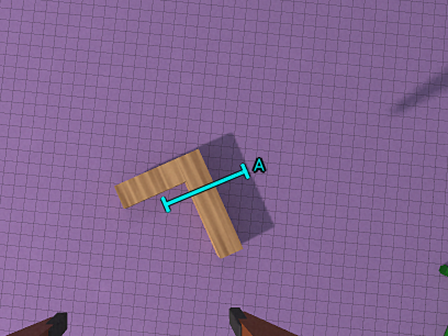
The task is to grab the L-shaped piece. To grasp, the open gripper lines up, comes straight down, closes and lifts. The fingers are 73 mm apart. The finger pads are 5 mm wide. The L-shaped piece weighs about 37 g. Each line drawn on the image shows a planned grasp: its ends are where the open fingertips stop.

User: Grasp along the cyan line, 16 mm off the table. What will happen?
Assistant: It's held firmly, and lifts cleanly.
